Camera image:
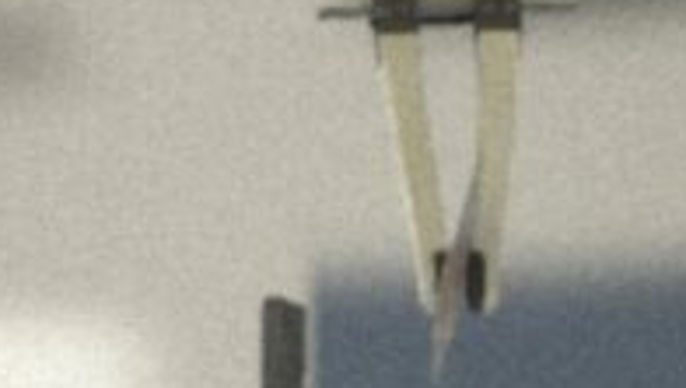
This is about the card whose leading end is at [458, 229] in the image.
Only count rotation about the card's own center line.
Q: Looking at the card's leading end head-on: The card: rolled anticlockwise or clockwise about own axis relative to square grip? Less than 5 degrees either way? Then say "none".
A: Clockwise
